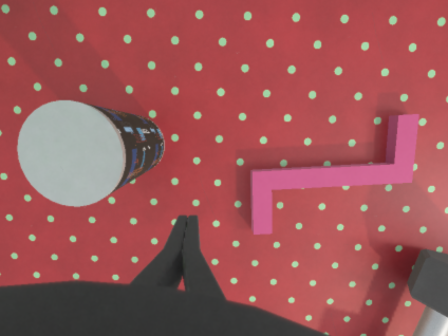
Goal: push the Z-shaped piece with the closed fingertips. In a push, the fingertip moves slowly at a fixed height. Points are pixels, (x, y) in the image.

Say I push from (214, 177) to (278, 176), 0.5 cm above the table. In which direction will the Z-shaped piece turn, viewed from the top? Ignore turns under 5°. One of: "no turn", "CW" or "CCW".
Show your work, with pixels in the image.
In the image, it goes mostly right.
The center of mass is at (329, 176).
The push's line passes through the center of mass.
Pushing right, through the center of mass, slides it with almost no turn.
Answer: no turn
